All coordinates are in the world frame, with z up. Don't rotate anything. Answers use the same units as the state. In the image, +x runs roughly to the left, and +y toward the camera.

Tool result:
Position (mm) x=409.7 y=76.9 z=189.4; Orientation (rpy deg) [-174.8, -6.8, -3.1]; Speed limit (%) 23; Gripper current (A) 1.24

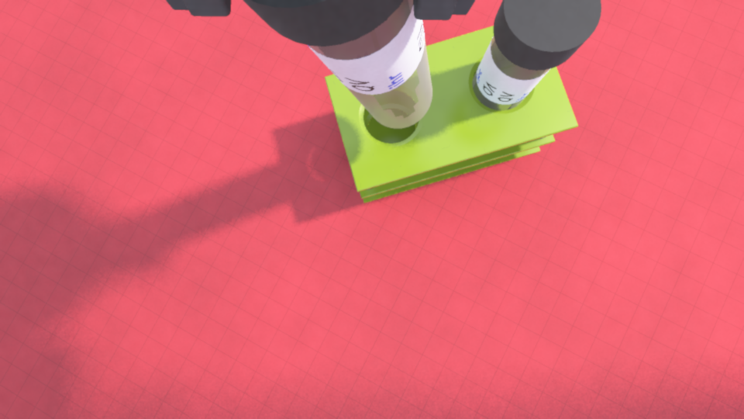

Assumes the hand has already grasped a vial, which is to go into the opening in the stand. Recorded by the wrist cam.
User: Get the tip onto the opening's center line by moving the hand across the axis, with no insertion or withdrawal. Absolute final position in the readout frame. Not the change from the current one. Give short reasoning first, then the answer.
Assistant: Now at x=409.7 y=76.9 z=189.4
Move by x=2.7 y=-3.7 z=0.0
x: 409.7 + 2.7 = 412.4
y: 76.9 - 3.7 = 73.2
z: 189.4 + 0.0 = 189.4
Answer: x=412.4 y=73.2 z=189.4
